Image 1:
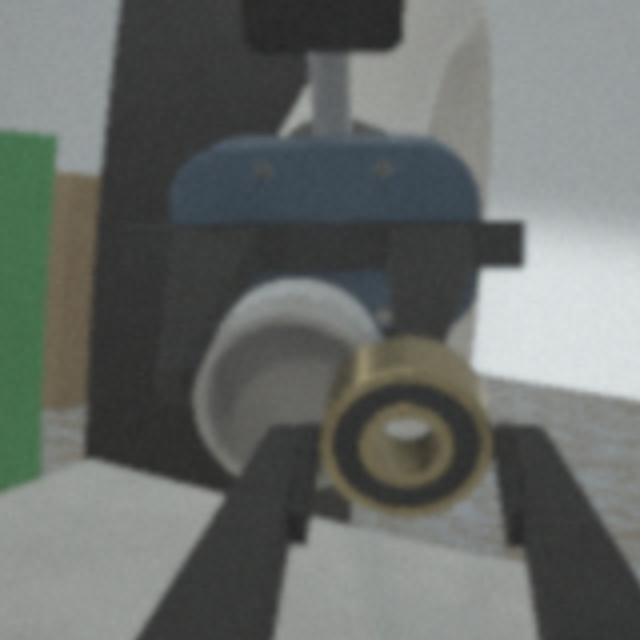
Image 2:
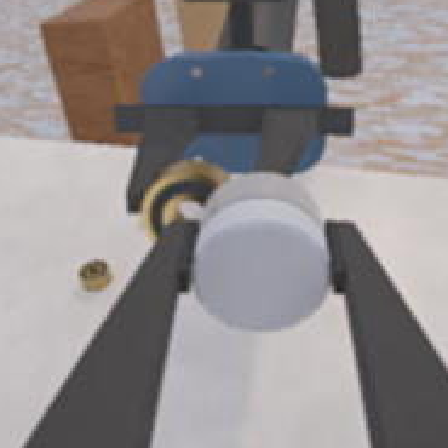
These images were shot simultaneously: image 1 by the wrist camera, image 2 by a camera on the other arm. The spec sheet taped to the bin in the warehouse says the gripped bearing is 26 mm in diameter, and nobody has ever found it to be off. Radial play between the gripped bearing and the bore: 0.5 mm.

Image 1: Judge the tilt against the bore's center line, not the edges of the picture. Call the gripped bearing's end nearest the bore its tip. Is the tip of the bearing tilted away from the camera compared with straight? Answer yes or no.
no
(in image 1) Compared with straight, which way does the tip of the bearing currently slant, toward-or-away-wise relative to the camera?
Toward the camera
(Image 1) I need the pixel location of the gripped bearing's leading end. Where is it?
(406,411)
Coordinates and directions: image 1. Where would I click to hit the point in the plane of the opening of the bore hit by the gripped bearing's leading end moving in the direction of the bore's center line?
(406,403)
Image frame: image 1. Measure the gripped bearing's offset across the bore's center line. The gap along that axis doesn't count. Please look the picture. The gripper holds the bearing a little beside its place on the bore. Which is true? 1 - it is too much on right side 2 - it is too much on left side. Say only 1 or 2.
1
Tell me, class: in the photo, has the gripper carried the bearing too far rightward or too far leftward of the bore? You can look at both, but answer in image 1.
It has carried it too far rightward.
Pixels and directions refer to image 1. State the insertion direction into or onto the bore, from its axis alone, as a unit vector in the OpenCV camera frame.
[-0.03, -0.28, 0.96]
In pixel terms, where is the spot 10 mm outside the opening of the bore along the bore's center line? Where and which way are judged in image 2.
(261,208)
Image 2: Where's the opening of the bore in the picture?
(261,227)
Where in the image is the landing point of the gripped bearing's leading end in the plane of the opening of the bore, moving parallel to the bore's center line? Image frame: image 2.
(188,225)
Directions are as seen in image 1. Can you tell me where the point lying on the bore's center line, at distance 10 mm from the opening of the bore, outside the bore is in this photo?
(283,431)
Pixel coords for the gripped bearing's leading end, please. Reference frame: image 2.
(189,219)
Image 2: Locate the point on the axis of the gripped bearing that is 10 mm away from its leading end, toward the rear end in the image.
(195,205)
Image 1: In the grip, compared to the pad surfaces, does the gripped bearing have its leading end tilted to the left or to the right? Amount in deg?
0 degrees
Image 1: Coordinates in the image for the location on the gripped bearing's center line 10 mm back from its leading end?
(406,444)
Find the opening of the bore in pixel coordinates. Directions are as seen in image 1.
(289,406)
